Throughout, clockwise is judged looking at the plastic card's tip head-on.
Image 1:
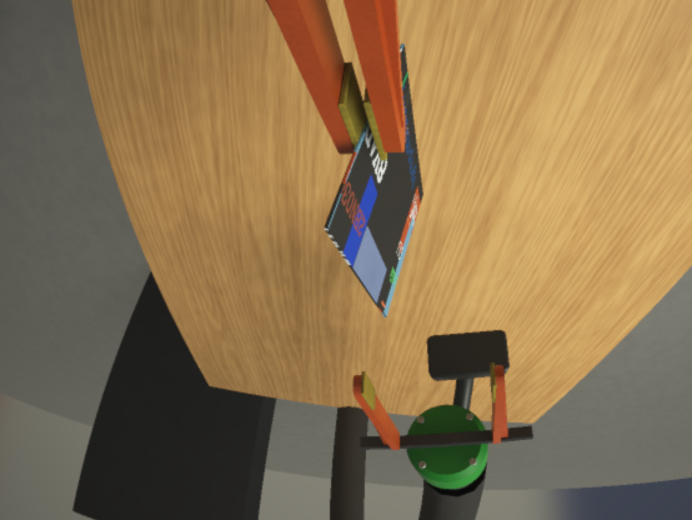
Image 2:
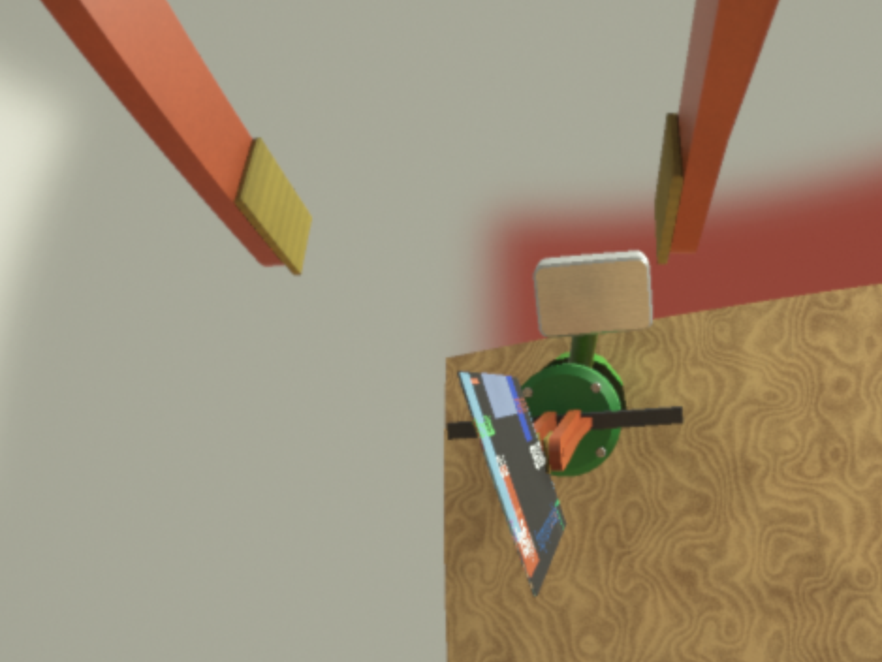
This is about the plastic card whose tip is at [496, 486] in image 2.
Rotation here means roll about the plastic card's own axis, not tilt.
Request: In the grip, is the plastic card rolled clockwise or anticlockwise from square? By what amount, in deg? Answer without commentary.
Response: 14° anticlockwise
